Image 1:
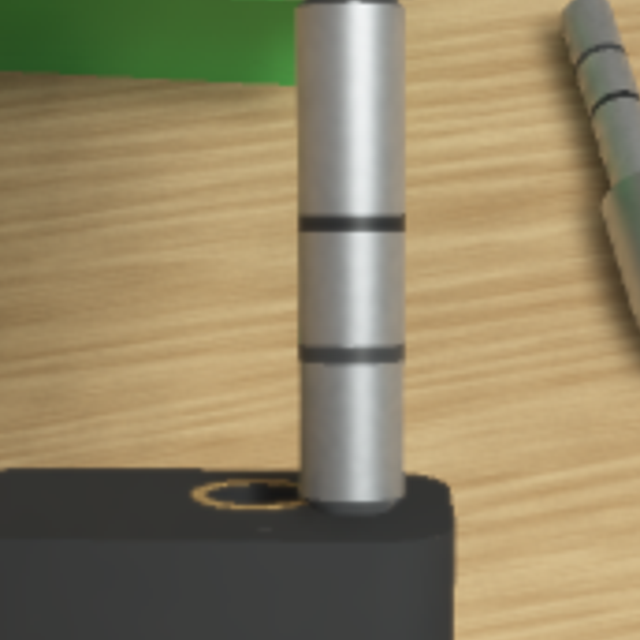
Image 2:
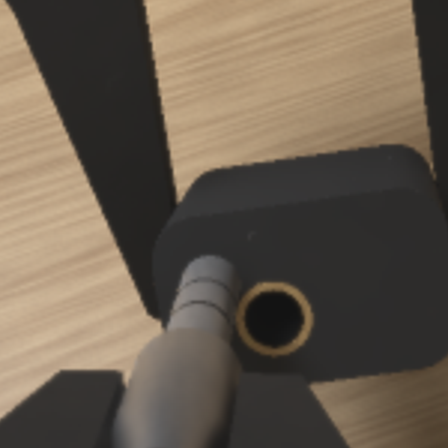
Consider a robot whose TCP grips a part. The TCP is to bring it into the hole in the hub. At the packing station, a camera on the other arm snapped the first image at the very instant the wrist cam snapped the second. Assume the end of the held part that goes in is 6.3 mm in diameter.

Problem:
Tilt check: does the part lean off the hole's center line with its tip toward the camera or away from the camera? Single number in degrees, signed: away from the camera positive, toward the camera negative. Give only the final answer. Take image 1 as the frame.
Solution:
-3.9
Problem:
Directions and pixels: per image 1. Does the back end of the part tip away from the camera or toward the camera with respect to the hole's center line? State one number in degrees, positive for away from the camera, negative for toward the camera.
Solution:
3.9
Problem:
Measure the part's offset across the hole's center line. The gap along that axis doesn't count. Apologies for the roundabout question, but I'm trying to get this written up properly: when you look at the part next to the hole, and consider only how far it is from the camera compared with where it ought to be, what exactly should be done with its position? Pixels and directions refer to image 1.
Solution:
Move it farther from the camera
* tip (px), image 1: [352, 509]
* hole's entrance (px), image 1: [256, 494]
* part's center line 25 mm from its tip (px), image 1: [350, 81]
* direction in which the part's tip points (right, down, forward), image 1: [0.00, 0.98, 0.21]
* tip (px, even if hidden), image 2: [211, 281]
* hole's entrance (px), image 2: [274, 318]
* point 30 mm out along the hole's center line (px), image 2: [256, 404]
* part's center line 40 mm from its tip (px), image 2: [177, 424]
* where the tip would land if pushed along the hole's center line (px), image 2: [211, 281]
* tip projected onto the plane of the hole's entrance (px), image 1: [352, 513]
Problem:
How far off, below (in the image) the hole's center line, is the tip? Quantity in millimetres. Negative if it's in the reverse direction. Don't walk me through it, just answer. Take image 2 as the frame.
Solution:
-4
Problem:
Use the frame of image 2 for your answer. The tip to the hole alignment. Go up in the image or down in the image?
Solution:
down
